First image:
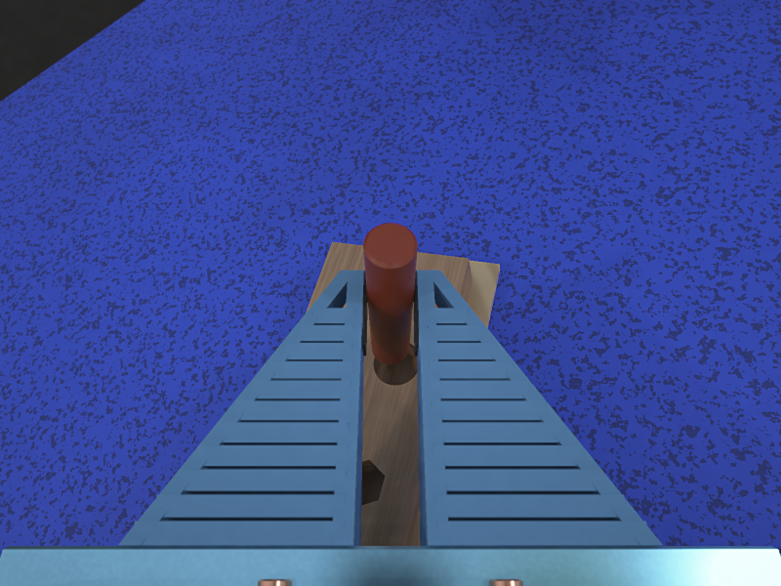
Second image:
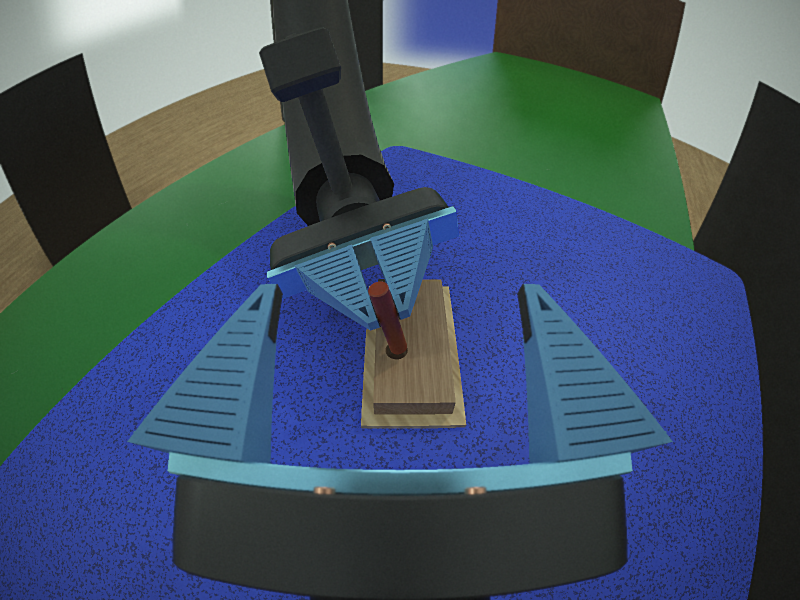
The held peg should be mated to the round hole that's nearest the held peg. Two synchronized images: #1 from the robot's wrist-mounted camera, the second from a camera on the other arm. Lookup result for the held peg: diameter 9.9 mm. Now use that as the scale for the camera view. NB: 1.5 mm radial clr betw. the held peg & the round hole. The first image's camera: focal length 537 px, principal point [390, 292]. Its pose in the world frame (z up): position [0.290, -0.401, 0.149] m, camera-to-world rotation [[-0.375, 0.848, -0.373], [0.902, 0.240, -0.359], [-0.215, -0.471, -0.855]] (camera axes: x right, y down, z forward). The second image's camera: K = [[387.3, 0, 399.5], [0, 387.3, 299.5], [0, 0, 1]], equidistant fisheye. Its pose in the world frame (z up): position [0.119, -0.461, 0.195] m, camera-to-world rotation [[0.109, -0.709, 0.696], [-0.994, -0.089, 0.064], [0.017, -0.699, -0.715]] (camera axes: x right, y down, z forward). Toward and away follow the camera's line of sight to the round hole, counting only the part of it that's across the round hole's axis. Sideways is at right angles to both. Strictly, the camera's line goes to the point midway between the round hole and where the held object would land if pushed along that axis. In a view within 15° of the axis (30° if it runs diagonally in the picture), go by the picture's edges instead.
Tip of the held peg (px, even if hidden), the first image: [390, 347]
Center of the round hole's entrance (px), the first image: [396, 362]
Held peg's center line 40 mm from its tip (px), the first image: [390, 269]
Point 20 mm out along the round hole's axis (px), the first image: [379, 331]
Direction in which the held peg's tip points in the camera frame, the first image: [0.00, 0.47, 0.88]
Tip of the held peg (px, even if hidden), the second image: [398, 347]
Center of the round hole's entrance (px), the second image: [396, 350]
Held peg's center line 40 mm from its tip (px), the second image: [382, 301]
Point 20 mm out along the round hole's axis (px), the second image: [396, 327]
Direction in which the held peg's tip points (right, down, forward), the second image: [0.19, 0.65, 0.73]
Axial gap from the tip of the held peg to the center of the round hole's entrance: 5 mm
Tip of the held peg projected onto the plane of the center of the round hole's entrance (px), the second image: [398, 353]
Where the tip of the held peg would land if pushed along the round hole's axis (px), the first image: [394, 354]

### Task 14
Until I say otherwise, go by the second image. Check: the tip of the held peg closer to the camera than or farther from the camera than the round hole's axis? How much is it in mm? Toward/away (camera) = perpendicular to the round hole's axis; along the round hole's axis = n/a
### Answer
Closer, 2 mm

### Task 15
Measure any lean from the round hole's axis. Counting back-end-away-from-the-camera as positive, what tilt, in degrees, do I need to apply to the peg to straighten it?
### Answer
3 degrees

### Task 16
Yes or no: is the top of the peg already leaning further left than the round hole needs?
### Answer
yes

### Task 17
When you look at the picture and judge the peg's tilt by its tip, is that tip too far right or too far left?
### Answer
The tip is too far right.

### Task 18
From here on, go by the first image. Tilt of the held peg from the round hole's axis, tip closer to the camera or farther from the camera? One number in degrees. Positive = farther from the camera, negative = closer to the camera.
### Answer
6

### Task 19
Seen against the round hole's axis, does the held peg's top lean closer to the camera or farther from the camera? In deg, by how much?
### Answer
Closer, 6 deg
